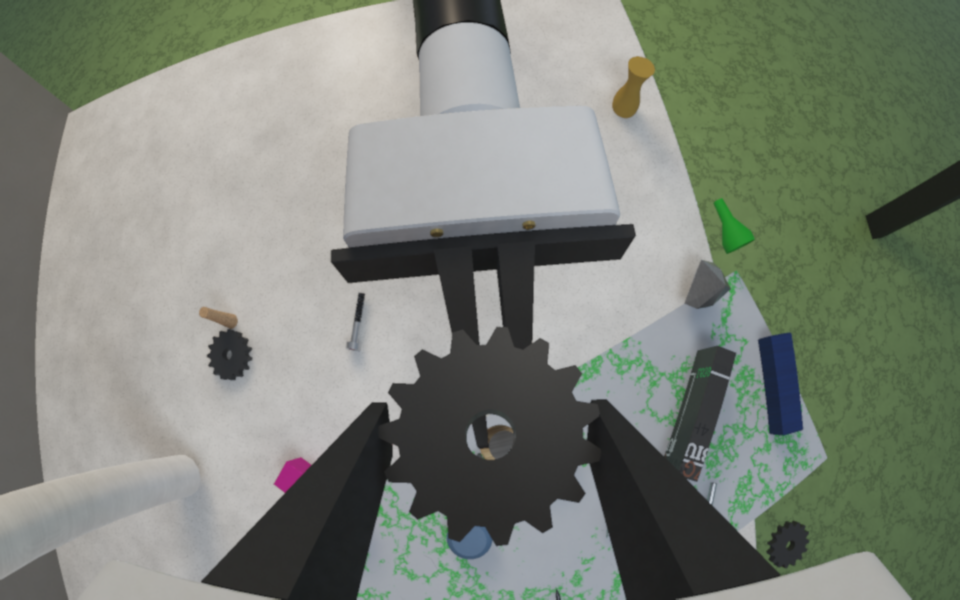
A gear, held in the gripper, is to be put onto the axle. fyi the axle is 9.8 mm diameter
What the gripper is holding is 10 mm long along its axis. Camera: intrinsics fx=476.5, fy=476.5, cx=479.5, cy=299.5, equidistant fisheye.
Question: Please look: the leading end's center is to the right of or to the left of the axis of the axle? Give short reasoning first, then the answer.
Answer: Leading end at [490, 437], axle at [504, 446]
Gap along the axis ≈ 24.9 mm
Pushed straight on, it lands at [489, 438]
Its miss has a component of 14.9 px left
Scale that way ≈ 3.24 px/mm
Offset = 14.9 / 3.24 = 4.6 mm
Answer: left
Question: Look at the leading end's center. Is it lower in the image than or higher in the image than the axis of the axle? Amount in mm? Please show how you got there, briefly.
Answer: Leading end at [490, 437], axle at [504, 446]
Gap along the axis ≈ 24.9 mm
Pushed straight on, it lands at [489, 438]
Its miss has a component of 8.3 px toward the top of the picture
Scale that way ≈ 3.2 px/mm
Offset = 8.3 / 3.2 = 2.6 mm
Answer: 2.6 mm higher
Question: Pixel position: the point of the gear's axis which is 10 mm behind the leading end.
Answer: [490, 434]
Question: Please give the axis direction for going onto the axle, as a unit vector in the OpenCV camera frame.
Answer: [0.02, 0.29, 0.96]
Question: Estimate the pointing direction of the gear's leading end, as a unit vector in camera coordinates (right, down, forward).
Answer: [0.01, 0.35, 0.94]
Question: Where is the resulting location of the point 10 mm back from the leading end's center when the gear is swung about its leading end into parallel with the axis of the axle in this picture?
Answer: [490, 437]
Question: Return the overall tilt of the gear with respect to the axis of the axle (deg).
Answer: 4
